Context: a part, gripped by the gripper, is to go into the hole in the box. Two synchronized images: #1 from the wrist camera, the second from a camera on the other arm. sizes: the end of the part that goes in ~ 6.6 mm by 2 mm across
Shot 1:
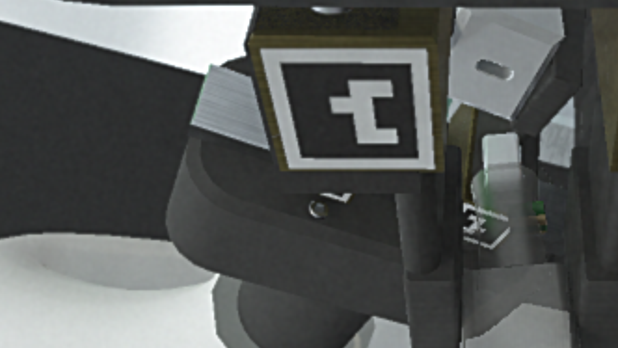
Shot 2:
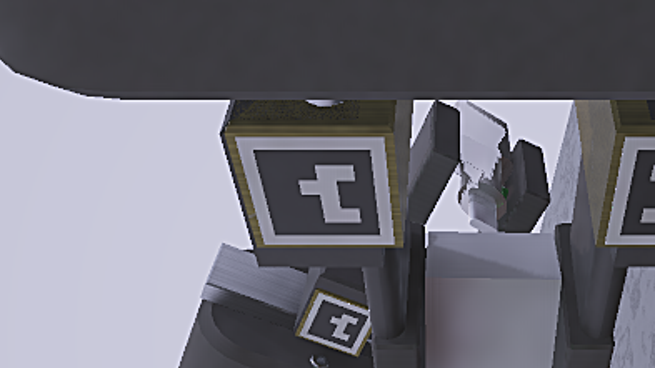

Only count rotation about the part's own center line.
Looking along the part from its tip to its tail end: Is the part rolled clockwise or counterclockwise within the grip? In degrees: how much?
4° clockwise
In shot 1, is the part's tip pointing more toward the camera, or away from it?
away
